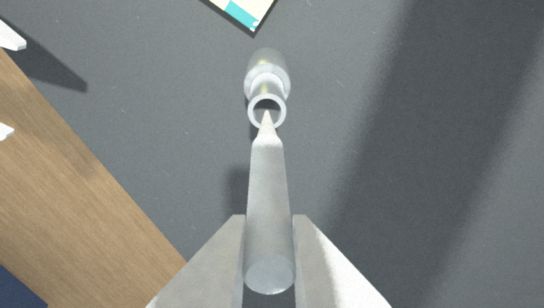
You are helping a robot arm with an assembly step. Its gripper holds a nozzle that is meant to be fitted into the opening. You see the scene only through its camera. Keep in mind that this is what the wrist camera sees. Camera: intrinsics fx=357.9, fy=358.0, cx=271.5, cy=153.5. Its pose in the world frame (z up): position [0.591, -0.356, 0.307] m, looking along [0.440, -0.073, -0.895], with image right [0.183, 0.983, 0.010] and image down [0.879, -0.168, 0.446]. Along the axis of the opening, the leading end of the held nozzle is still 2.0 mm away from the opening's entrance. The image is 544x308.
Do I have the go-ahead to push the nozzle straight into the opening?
Yes. It's lined up and straight, so guide it straight in.

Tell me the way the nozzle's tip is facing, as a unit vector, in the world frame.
[0.00, -0.01, -1.00]

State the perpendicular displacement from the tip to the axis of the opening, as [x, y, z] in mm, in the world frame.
[0.8, -0.1, 0.0]

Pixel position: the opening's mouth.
(267, 112)

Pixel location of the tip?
(266, 112)

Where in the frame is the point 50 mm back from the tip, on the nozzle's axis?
(267, 151)

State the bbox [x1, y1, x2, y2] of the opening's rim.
[252, 98, 281, 125]

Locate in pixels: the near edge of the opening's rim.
(267, 98)

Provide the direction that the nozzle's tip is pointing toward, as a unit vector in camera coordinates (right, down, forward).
[-0.02, -0.45, 0.89]

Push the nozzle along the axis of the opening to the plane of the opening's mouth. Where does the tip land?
(266, 111)

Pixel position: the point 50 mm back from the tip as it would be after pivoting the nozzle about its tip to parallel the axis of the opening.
(266, 151)
